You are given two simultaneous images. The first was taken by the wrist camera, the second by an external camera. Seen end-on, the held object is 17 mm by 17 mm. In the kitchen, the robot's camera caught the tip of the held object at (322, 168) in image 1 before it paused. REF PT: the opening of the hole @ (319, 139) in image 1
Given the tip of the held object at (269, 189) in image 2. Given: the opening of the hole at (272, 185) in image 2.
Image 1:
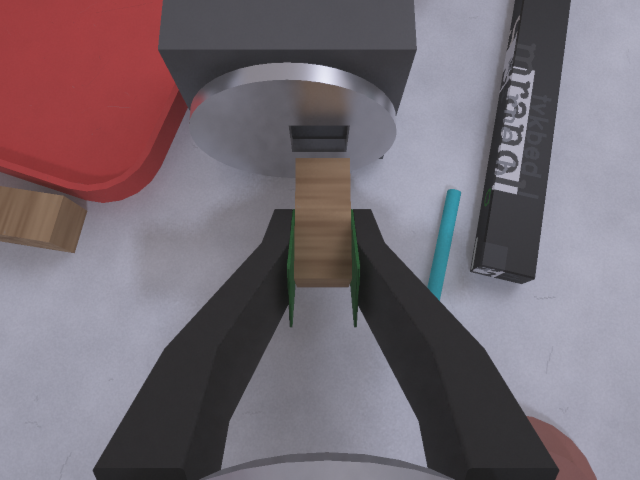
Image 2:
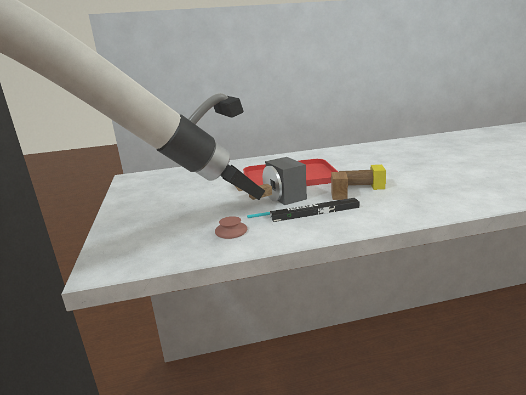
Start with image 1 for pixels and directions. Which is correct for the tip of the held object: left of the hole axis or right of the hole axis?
Right
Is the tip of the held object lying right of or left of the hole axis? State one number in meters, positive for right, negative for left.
0.001
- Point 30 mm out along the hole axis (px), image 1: (319, 228)
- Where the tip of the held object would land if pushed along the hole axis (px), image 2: (273, 188)
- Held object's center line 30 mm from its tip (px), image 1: (322, 256)
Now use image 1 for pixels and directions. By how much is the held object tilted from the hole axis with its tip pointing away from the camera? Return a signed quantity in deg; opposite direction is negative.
0
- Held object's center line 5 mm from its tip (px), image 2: (267, 189)
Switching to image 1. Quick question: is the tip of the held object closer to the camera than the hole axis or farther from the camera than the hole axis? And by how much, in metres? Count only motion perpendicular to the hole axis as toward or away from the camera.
Farther, 0.006 m
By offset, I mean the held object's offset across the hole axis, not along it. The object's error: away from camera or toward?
Away from the camera.
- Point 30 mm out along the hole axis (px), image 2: (258, 188)
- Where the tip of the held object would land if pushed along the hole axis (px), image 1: (322, 147)
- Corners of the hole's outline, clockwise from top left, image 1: (288, 125), (349, 125), (346, 152), (292, 152)
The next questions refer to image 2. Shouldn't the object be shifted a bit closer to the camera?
Yes
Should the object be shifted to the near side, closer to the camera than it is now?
Yes
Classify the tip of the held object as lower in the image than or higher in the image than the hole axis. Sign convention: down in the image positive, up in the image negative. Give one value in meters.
0.006
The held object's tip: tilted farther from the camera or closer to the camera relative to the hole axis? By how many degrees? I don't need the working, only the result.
0 degrees
